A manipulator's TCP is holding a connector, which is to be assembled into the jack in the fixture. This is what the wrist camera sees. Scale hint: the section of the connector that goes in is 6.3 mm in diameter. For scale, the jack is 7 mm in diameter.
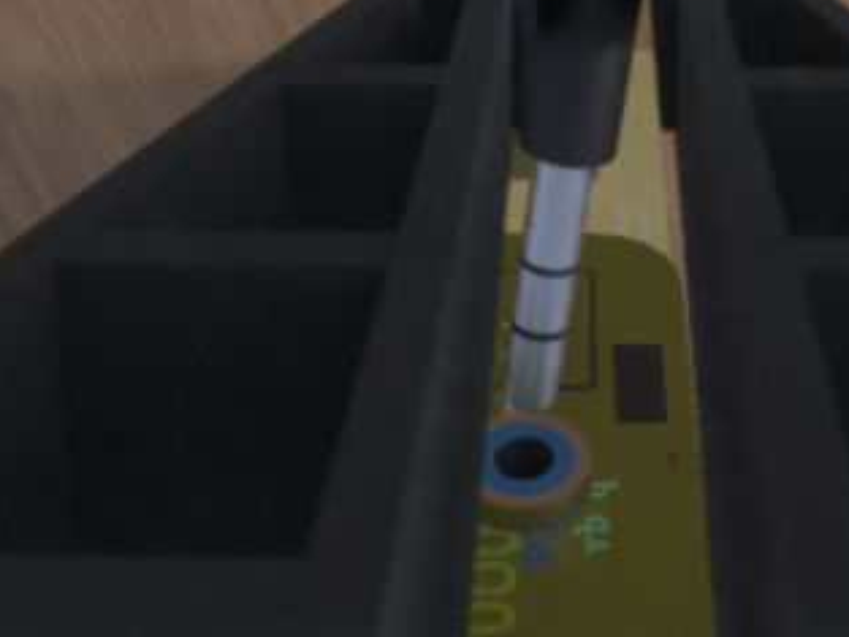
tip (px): [527, 398]
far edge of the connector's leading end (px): [526, 385]
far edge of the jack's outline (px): [523, 436]
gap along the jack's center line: 12.0 mm
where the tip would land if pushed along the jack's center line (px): [528, 490]
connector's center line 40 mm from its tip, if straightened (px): [523, 59]
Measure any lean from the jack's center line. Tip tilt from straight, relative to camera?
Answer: 3° toward the camera.
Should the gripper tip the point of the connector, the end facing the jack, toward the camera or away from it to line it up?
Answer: Away from it
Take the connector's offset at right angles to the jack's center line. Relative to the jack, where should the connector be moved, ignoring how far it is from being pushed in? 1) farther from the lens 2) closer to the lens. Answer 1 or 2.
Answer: 1
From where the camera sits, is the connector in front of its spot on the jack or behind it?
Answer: in front
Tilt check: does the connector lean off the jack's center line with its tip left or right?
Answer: left
